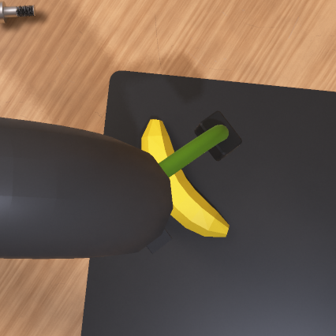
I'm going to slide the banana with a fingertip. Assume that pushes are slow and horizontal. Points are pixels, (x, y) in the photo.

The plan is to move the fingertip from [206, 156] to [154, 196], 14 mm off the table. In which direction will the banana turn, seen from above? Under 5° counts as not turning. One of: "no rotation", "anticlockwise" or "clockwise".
anticlockwise
